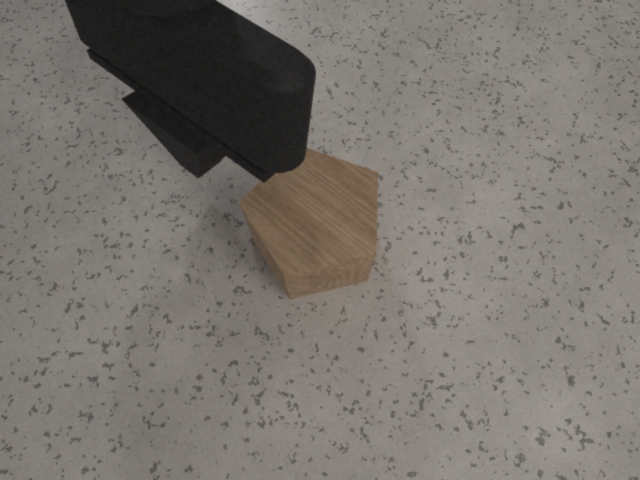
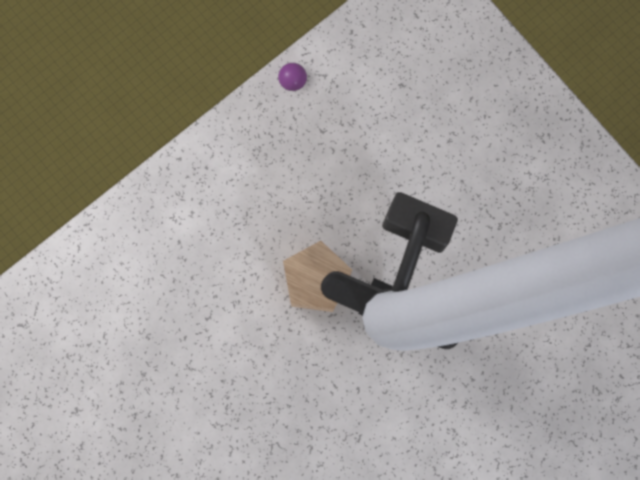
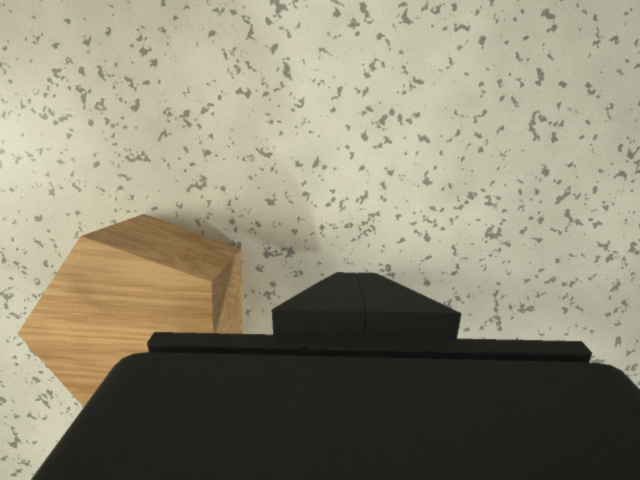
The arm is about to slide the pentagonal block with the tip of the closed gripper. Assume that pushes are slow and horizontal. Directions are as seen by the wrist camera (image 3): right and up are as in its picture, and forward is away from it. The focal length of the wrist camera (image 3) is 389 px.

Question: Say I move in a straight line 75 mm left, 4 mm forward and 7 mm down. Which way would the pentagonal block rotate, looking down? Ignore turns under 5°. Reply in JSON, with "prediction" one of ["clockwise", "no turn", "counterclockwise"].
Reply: {"prediction": "no turn"}

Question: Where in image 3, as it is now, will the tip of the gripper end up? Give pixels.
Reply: [173, 306]

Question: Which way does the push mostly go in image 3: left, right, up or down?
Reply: left

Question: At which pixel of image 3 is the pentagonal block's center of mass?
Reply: [153, 313]

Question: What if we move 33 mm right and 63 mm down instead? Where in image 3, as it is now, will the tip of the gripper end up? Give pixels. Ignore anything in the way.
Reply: [437, 446]
